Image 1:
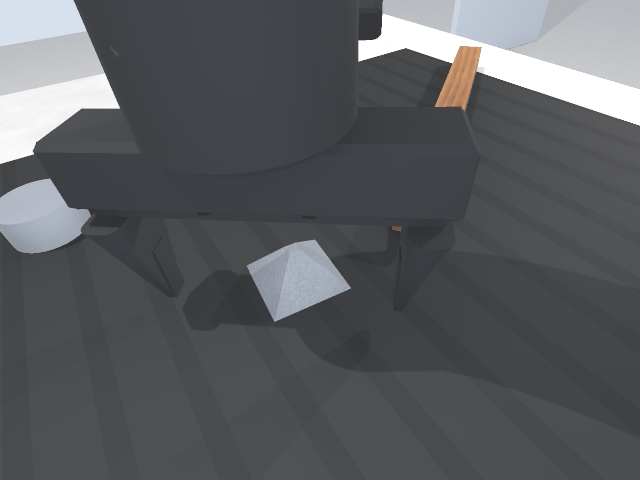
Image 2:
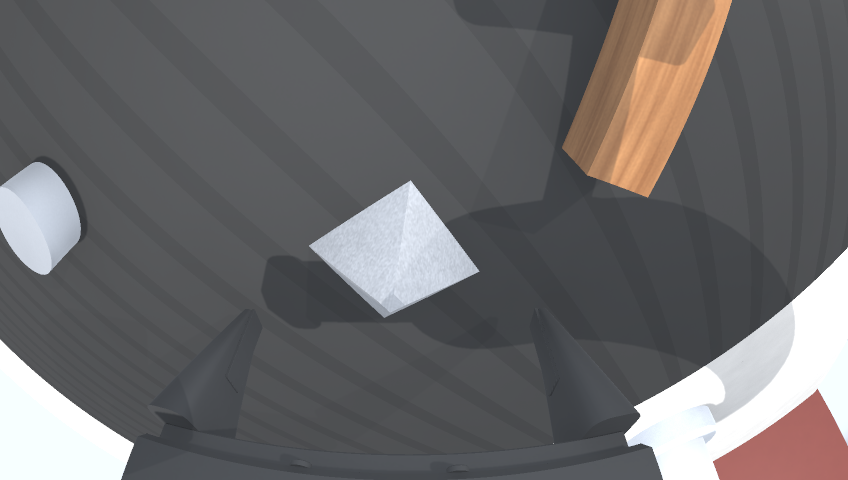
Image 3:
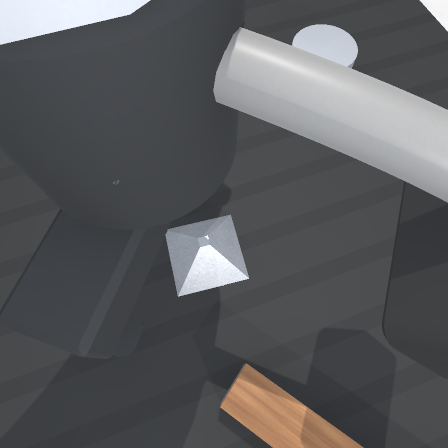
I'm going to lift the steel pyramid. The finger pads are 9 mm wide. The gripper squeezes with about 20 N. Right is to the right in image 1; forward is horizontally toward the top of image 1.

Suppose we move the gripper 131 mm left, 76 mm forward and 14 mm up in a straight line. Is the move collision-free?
No
